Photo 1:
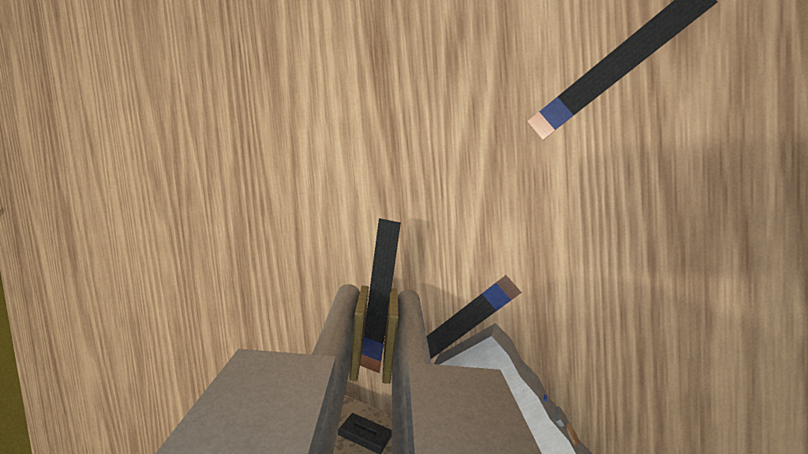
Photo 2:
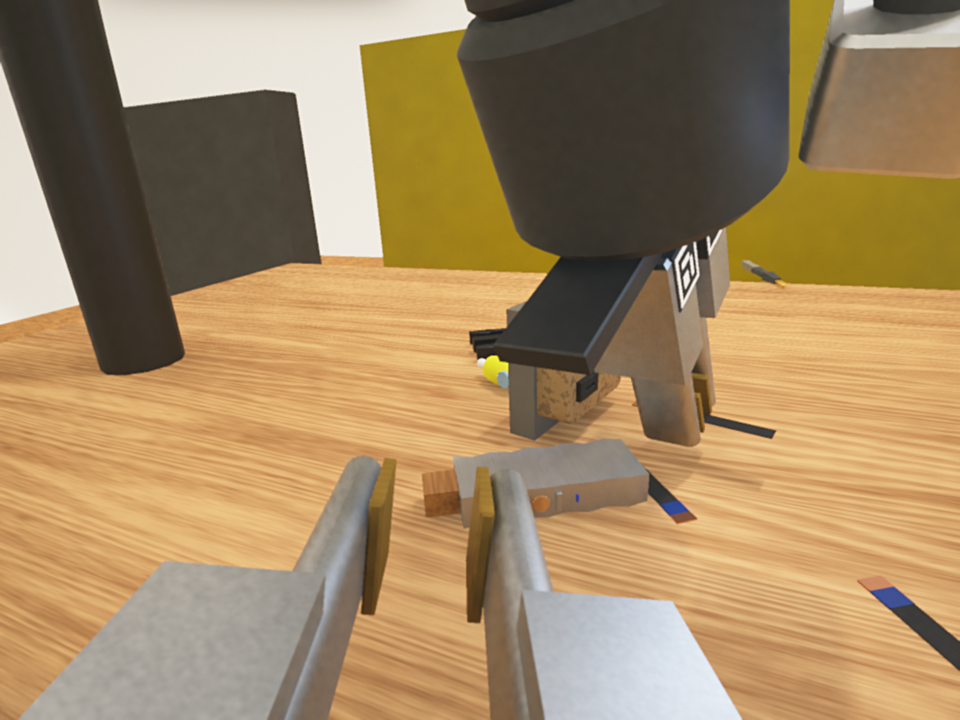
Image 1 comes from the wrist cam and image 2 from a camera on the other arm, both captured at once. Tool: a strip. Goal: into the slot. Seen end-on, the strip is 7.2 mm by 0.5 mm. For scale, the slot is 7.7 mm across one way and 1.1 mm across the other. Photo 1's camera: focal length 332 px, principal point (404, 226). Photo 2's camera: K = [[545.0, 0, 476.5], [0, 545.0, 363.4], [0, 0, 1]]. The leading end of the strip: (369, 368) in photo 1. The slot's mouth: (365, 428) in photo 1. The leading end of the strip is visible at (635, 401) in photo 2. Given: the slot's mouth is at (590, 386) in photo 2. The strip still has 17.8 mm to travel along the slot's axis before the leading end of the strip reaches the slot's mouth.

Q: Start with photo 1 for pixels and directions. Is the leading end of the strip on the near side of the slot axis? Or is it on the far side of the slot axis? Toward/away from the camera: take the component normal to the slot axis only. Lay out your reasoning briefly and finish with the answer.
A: Photo 1: tip at (369, 368), slot at (365, 428)
Photo 2: tip at (635, 401), slot at (590, 386)
Let g be the gap along the axis, d the offset away from photo 1's camera, and s the offset to the right in photo 1
s ≈ -1.3 mm
In photo 1 it looks 16.2 mm out along the axis: 0.76 g + 0.65 d = 16.2
In photo 2 it looks 1.8 mm across the axis (down is positive): 0.66 d + 0.76 s = 1.8
Solving: g = 17.7 mm, d = 4.2 mm
So: far side
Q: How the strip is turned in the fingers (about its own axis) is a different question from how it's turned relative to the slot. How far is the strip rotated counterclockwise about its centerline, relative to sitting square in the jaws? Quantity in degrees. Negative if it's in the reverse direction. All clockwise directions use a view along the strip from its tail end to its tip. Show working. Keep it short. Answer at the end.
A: Across its tip, its midline runs from (359, 365) to (379, 372)
Square in the fingers, that would run from (358, 367) to (380, 370)
So it's rolled about 25° clockwise
So: -25
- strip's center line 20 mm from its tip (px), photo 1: (377, 310)
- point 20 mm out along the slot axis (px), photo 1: (373, 370)
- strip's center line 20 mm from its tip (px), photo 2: (688, 414)
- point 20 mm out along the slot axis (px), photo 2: (638, 397)
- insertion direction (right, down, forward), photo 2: [-0.79, -0.18, 0.58]
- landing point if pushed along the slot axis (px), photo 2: (593, 392)
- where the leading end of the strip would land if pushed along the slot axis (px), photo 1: (363, 418)
